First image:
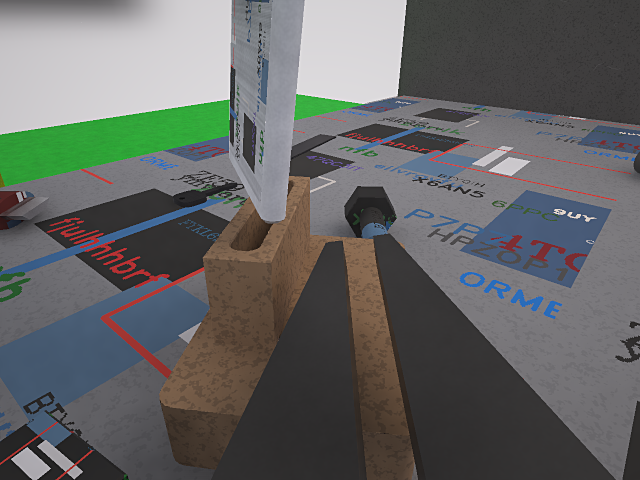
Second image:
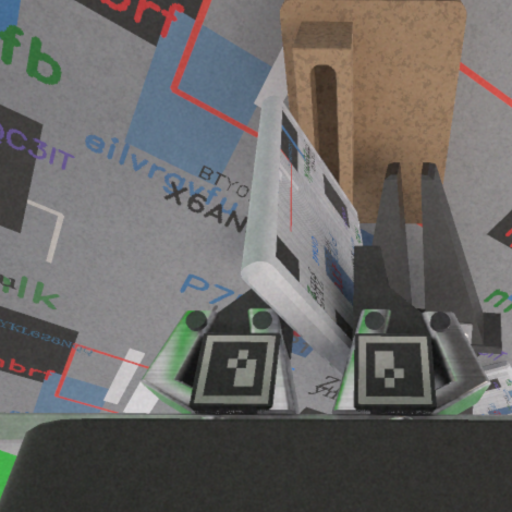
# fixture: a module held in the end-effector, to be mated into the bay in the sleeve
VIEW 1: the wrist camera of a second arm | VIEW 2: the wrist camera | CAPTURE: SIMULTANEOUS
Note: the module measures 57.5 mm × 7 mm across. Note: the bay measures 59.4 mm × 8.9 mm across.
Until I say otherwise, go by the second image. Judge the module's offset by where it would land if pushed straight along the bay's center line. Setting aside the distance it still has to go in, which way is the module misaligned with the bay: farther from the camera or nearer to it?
Farther
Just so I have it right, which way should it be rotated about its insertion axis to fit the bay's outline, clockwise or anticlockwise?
Clockwise
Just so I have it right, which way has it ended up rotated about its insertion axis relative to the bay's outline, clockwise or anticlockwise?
Anticlockwise
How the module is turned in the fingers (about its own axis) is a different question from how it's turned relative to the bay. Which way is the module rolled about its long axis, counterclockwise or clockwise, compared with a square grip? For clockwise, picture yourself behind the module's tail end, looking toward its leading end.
counterclockwise
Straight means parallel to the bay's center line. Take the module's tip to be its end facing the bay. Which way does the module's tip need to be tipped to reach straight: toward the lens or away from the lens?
Toward the lens, by 2°.
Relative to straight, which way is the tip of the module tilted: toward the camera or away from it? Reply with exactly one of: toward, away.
away
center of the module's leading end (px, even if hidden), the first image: [252, 186]
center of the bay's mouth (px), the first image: [267, 208]
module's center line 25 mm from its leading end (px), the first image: [256, 109]
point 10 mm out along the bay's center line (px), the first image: [266, 181]
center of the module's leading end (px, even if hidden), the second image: [314, 163]
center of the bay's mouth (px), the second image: [326, 146]
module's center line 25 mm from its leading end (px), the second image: [316, 201]
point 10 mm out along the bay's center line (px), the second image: [324, 159]
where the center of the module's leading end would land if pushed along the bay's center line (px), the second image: [315, 151]
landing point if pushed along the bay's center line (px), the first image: [254, 210]
